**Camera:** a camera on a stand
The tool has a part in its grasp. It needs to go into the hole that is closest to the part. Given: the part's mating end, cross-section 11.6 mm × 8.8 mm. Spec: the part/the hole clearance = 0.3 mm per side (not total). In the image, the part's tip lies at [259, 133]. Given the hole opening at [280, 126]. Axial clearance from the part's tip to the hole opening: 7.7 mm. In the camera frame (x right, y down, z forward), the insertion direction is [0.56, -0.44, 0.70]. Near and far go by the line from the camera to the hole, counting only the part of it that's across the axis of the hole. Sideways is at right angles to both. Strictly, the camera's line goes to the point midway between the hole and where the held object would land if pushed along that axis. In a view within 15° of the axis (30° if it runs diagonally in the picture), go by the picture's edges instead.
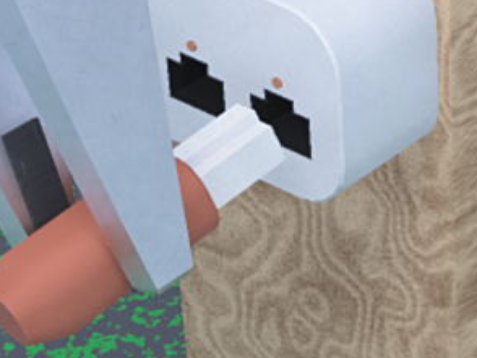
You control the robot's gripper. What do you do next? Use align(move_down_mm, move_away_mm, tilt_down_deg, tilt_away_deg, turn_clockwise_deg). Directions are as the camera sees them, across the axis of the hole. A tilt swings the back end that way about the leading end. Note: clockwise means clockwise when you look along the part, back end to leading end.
align(0.9, 4.5, -4, -17, 14)

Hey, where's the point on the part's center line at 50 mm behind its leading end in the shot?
[7, 316]

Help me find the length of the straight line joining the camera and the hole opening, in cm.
41.9 cm

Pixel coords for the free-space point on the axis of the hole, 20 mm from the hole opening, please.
[195, 180]

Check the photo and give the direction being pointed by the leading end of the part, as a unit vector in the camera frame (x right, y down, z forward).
[0.69, -0.57, 0.46]

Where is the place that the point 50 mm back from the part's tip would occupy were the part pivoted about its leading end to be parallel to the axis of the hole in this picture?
[26, 279]

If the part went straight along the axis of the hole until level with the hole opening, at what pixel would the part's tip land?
[292, 113]
